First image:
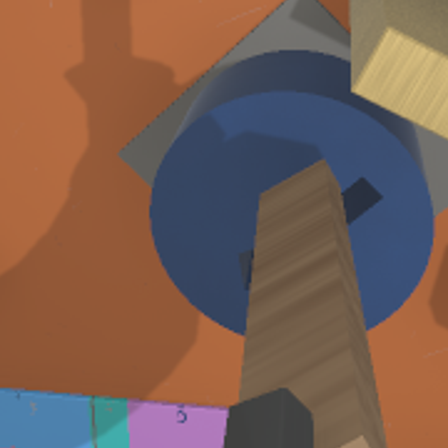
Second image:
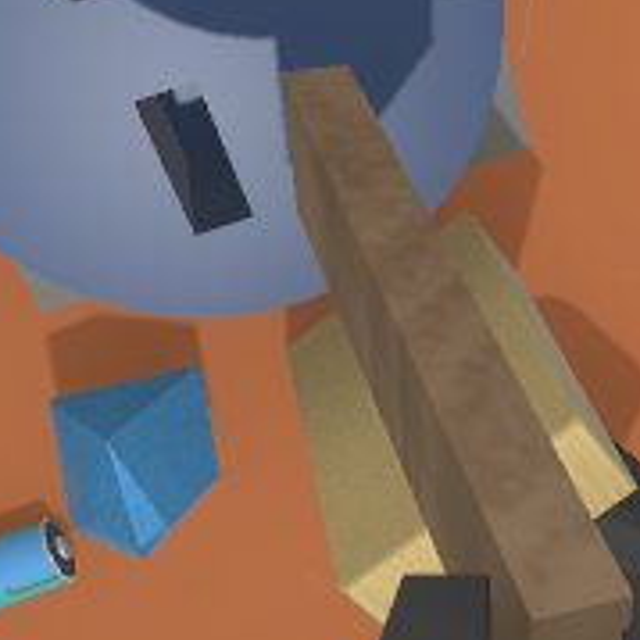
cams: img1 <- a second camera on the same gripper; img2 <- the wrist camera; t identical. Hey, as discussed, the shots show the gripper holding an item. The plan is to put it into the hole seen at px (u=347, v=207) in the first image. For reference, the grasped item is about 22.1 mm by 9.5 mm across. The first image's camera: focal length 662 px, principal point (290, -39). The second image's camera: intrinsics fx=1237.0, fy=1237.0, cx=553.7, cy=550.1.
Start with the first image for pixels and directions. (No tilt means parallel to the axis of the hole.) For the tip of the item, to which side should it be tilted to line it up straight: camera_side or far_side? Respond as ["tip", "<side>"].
["tip", "camera_side"]

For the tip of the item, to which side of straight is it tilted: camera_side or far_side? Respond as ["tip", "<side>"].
["tip", "far_side"]

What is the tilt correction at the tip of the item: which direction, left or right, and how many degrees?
Right, 5°

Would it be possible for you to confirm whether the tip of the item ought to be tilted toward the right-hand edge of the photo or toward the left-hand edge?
It ought to be tilted toward the right-hand edge.

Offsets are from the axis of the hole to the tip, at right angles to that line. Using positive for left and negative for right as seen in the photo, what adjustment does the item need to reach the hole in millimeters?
-14.9 mm

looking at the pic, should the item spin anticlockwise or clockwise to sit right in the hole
anticlockwise

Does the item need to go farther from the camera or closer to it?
Farther from the camera, by 12.4 mm.

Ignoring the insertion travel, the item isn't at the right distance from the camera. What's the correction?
Move it farther from the camera.
